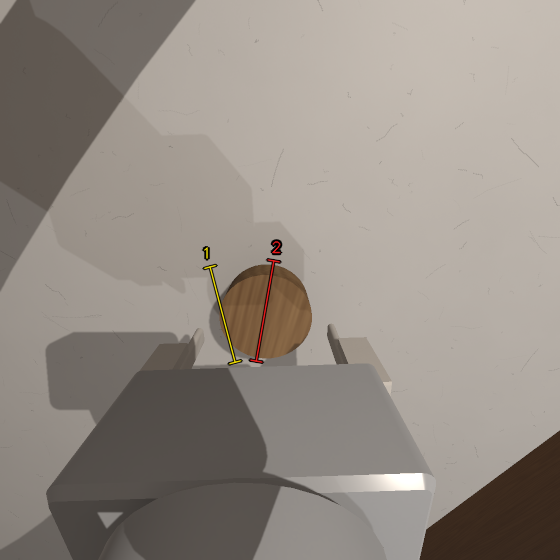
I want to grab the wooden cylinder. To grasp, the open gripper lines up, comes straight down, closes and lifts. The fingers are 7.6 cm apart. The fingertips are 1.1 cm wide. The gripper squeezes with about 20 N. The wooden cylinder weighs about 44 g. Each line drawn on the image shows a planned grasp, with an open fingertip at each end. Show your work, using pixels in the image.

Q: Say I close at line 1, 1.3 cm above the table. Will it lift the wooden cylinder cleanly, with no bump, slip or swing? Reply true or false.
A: Open fingertips: (210, 266) and (235, 362)
Way in: clear.
The fingers overlap it by 1.2 cm from their tips.
They meet a corner or a slope.
That's too steep for friction to hold.
Answer: false
